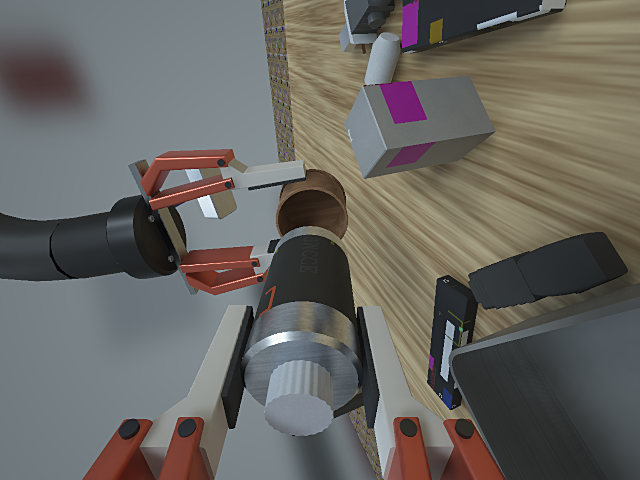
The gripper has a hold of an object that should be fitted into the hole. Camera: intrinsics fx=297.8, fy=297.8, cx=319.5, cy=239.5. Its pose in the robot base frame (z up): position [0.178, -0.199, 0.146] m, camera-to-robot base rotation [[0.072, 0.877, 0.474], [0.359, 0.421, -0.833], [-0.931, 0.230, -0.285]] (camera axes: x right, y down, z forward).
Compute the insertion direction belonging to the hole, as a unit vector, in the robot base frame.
[0.00, -0.93, -0.36]
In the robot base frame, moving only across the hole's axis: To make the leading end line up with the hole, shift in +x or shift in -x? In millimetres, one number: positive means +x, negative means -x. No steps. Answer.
-9.7
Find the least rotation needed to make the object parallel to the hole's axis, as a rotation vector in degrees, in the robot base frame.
[-1, 0, -1]
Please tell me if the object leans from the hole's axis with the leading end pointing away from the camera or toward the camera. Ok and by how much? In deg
away, 1 degree
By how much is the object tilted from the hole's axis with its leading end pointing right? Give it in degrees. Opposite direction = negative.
1
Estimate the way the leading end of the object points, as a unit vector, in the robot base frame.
[0.02, -0.93, -0.37]
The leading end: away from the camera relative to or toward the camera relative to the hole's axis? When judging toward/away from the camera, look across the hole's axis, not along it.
away
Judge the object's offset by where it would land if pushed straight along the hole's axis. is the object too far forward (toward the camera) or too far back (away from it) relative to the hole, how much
too far back, 9.7 mm
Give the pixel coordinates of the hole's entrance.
(311, 222)
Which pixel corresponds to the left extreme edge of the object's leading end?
(277, 255)
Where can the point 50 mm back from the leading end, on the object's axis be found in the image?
(306, 315)
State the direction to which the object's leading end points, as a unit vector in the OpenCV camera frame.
[0.01, -0.46, 0.89]
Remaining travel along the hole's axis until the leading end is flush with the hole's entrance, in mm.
29.8 mm
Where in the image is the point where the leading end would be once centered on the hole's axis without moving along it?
(310, 243)
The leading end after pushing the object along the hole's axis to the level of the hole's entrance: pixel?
(312, 234)
